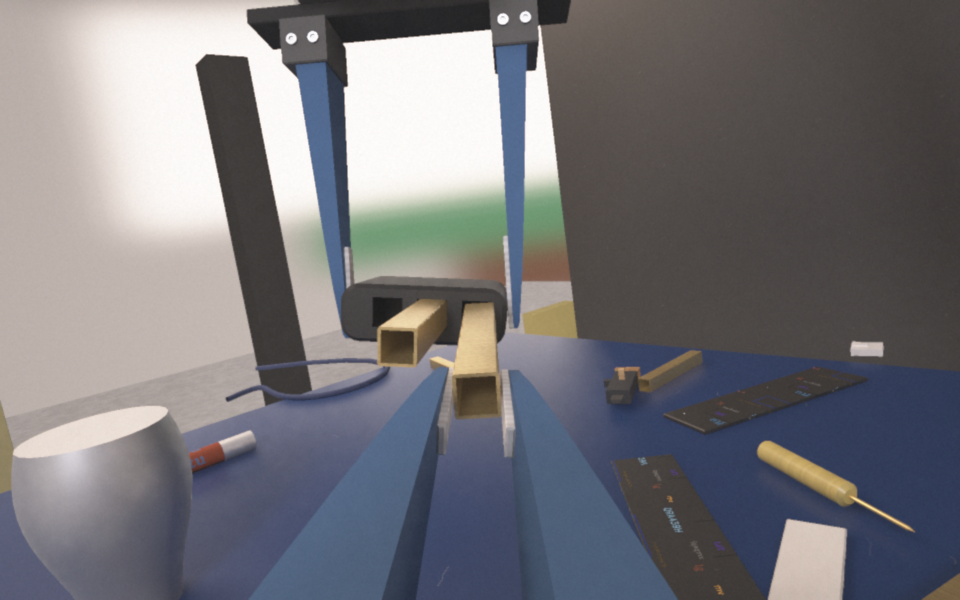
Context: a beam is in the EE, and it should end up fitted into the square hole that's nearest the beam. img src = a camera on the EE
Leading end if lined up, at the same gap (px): (476, 317)
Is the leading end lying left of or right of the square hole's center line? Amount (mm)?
1 mm right
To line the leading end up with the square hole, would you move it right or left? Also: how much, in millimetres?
1 mm left
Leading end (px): (480, 317)
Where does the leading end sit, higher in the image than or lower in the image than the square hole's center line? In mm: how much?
0 mm
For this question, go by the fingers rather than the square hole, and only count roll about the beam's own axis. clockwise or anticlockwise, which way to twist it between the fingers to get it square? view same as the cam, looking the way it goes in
clockwise
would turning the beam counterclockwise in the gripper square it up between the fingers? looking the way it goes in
no
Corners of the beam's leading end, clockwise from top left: (464, 304), (493, 302), (495, 330), (466, 332)
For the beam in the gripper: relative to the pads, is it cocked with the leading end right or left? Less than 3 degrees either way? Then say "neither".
neither
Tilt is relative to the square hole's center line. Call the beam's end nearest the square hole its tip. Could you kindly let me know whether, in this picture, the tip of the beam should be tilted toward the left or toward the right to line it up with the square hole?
The tip should be tilted toward the right.
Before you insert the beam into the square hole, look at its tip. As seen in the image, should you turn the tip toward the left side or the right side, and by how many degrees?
The right side, 3 degrees
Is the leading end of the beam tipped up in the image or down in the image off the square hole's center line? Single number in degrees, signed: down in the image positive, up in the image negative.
-4
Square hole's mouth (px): (476, 316)
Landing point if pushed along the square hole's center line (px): (480, 316)
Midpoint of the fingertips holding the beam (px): (478, 379)
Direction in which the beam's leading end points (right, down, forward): [0.01, -0.18, 0.98]
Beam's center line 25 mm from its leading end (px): (479, 334)
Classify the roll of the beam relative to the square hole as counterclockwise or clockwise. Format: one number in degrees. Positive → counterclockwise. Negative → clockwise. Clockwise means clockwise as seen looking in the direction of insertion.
5
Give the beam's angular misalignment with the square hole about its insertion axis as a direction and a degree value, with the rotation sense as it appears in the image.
anticlockwise 5 deg
